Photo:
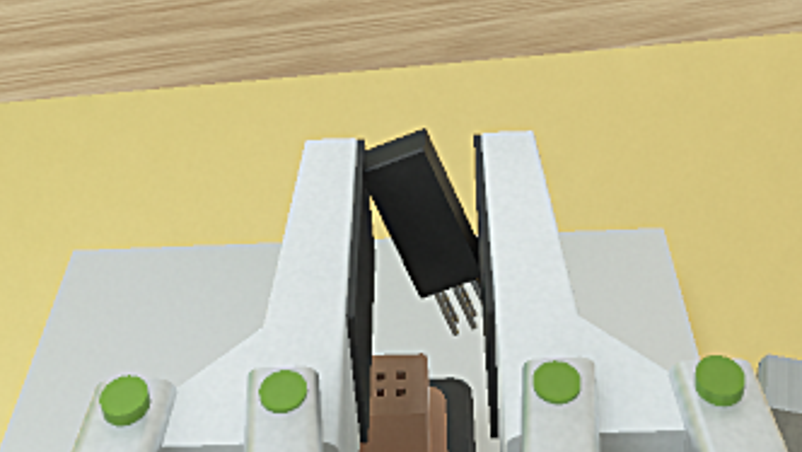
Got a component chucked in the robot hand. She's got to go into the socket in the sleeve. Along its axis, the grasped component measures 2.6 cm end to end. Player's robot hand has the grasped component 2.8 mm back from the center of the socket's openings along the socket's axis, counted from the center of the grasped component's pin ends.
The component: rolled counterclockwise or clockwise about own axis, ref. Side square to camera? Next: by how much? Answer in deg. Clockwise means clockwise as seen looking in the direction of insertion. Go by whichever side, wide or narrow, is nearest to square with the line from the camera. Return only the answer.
Clockwise, 15°
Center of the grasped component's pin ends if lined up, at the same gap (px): (379, 368)
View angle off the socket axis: 42°
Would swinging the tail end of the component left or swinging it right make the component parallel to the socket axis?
Right
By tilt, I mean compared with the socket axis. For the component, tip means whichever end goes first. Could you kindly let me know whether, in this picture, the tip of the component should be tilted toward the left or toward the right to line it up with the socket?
The tip should be tilted toward the left.
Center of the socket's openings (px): (380, 384)
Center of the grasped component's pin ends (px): (474, 321)
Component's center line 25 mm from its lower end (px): (397, 158)
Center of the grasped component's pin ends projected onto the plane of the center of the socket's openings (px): (475, 337)
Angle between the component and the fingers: 103°
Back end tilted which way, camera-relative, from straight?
Away from the camera.
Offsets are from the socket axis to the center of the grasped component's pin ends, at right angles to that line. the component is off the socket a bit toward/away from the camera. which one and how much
away, 6.5 mm
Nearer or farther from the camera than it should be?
farther
